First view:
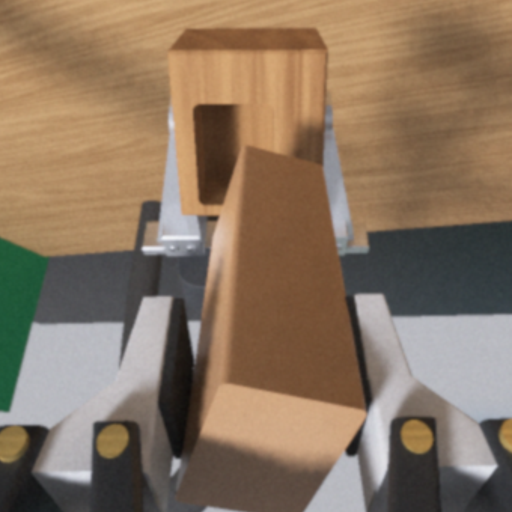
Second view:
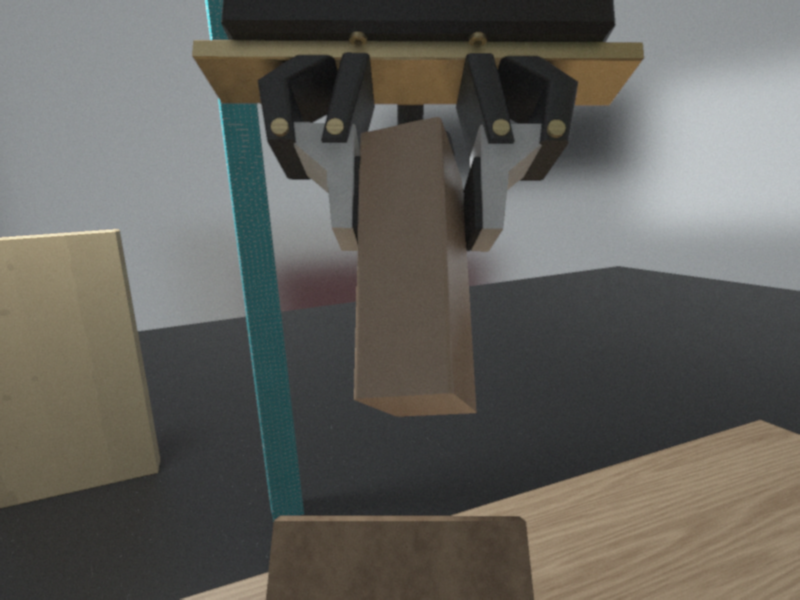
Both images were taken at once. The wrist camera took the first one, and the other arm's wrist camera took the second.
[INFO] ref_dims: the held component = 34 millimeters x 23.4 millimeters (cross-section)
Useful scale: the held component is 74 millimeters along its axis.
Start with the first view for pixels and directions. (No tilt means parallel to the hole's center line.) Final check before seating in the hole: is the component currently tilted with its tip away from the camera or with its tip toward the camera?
It is tilted with its tip 6° toward the camera.
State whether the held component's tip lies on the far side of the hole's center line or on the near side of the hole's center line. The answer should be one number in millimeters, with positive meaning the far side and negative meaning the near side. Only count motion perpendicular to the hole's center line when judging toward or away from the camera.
3
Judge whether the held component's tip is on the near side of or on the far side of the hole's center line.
far side
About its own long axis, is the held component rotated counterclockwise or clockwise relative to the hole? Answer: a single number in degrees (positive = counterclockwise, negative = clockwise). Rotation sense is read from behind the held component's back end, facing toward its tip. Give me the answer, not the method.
-17
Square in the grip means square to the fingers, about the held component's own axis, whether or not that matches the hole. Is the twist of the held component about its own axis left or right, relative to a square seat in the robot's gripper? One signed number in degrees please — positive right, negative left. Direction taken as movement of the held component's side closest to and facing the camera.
17
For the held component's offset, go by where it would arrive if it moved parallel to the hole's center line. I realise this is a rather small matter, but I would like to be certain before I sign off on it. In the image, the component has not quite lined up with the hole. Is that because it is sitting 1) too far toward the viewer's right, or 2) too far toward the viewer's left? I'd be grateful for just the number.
1
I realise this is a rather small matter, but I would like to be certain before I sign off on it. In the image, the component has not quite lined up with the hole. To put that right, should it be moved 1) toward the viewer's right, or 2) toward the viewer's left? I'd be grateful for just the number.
2
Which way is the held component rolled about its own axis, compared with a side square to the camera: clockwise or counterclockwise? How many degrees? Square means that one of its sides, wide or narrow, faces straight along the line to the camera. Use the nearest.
16° clockwise
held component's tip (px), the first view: (266, 204)
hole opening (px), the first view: (234, 156)
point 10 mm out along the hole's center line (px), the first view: (233, 169)
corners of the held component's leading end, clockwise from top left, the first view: (242, 143), (324, 165), (286, 257), (212, 239)
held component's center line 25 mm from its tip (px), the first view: (265, 262)
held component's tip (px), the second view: (420, 406)
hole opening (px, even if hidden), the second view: (378, 521)
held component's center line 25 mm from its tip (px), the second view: (418, 312)
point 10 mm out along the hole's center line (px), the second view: (379, 476)
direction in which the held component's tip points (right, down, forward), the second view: [0.01, 0.94, -0.35]
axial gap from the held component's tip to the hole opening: 26 mm
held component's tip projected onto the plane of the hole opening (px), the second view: (422, 520)
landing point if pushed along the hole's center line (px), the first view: (266, 166)
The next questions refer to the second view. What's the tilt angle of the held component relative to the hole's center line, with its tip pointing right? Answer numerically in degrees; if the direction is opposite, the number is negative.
0
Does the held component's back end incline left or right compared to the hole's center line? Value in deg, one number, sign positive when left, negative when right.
0
